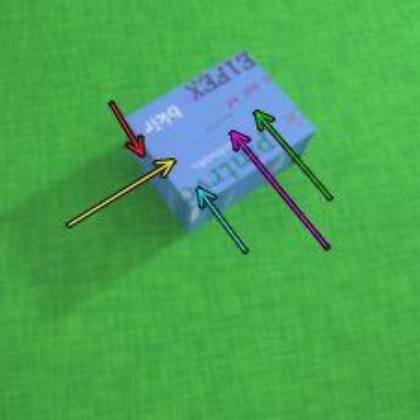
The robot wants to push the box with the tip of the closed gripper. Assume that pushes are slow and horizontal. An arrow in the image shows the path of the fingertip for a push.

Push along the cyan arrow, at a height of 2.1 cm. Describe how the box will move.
It slides, and turns clockwise by about 15° (seen from above).
